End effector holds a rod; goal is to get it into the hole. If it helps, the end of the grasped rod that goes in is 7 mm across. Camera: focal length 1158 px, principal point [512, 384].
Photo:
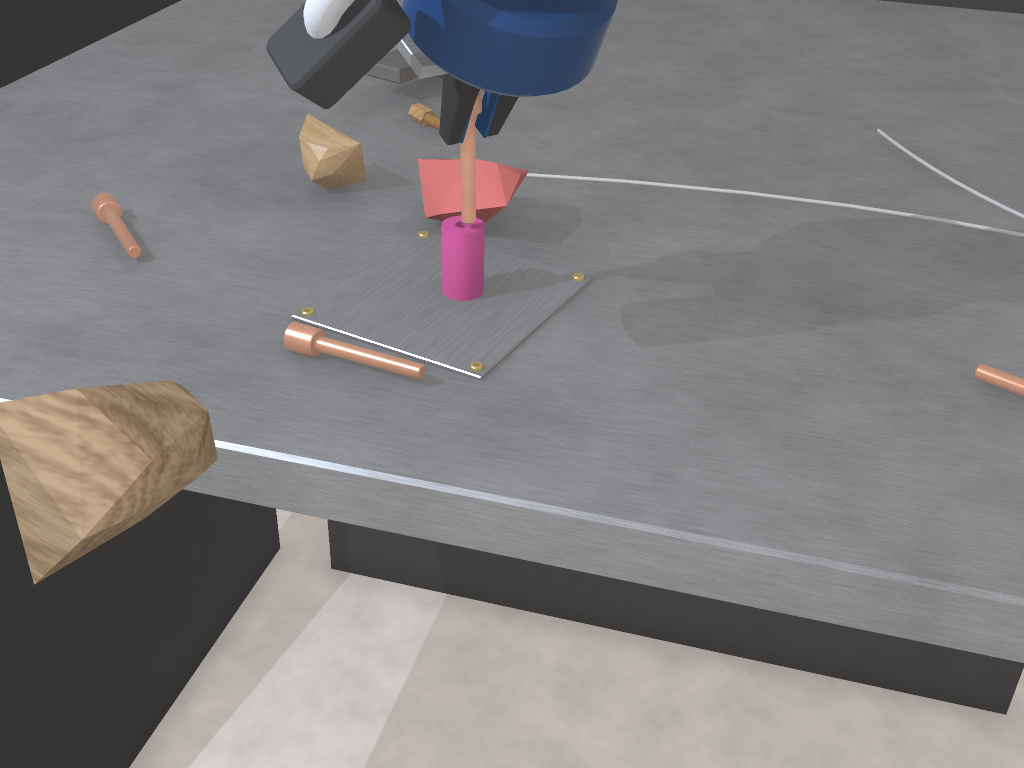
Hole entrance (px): [463, 224]
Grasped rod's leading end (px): [468, 221]
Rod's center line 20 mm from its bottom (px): [468, 182]
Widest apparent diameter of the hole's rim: 16 px
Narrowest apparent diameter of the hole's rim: 7 px
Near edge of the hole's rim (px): [463, 227]
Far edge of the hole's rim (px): [463, 221]
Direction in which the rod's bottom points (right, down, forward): [-0.01, 0.86, 0.52]
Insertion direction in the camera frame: [-0.03, 0.84, 0.54]
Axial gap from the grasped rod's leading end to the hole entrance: 3.4 mm
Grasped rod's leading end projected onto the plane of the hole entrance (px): [468, 228]
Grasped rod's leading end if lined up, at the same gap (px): [463, 218]

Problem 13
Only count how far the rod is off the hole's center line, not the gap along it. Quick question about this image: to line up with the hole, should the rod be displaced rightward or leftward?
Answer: It should be displaced leftward.

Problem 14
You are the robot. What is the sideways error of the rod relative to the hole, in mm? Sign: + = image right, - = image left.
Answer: +2.8 mm

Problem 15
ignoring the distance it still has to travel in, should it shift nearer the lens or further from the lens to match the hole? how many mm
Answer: further from the lens, 3.9 mm

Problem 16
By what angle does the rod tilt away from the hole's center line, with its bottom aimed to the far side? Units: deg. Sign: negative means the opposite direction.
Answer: -1.7
